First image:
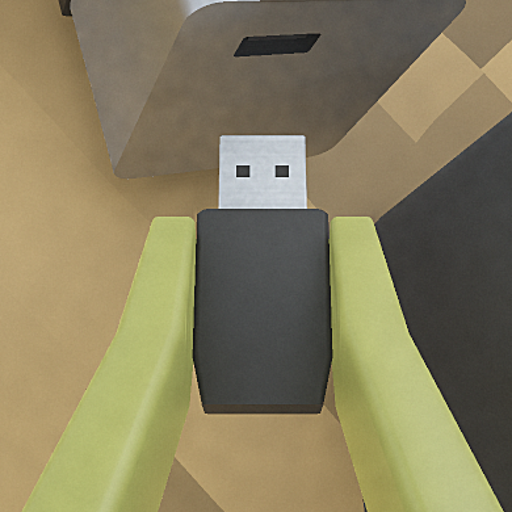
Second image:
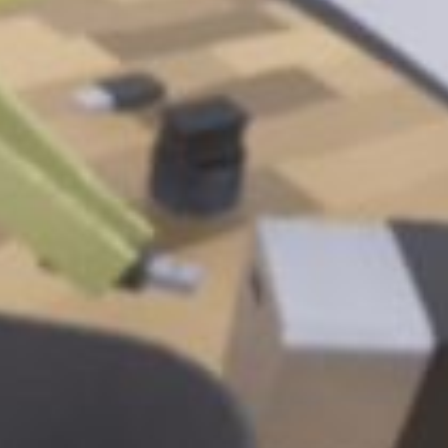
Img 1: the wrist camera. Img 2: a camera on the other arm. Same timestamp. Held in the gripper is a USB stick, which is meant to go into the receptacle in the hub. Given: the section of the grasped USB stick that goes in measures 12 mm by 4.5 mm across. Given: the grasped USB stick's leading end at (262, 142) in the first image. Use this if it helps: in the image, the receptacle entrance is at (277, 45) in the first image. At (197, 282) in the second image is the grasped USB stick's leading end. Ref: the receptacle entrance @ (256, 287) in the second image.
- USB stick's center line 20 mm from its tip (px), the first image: (262, 274)
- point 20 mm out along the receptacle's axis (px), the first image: (318, 169)
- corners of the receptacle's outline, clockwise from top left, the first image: (244, 36), (322, 33), (308, 52), (232, 57)
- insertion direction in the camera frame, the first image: [-0.28, -0.93, 0.24]
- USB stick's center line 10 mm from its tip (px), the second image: (157, 272)
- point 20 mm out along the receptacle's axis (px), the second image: (174, 283)
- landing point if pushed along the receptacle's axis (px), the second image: (251, 284)
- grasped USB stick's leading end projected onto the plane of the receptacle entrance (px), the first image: (236, 60)
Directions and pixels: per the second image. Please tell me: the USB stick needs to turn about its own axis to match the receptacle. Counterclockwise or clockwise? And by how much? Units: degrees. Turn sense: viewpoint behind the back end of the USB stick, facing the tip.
clockwise, 21°
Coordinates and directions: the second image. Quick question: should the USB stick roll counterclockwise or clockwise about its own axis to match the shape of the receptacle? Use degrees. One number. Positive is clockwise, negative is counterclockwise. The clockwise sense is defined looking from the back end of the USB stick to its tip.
21
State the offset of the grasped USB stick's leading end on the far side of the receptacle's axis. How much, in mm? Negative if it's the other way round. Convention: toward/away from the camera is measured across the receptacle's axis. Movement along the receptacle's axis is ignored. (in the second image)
6
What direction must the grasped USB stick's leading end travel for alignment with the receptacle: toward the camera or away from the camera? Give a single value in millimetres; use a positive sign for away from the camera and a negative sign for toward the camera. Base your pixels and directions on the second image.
-6
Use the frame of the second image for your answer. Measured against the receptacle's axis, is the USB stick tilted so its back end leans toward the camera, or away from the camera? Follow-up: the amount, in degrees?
away, 14°
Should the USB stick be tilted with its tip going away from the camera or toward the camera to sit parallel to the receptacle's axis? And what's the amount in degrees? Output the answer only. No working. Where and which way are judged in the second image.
away, 14°
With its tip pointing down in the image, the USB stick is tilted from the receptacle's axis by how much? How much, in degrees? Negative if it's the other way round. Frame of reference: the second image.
11
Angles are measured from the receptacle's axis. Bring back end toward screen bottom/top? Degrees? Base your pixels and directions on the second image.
Toward screen bottom, 11°
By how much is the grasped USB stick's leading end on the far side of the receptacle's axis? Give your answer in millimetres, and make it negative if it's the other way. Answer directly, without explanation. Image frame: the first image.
0
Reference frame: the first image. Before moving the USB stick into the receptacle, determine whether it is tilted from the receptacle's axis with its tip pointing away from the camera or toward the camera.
away
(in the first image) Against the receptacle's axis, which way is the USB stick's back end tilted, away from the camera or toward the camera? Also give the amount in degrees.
toward, 9°
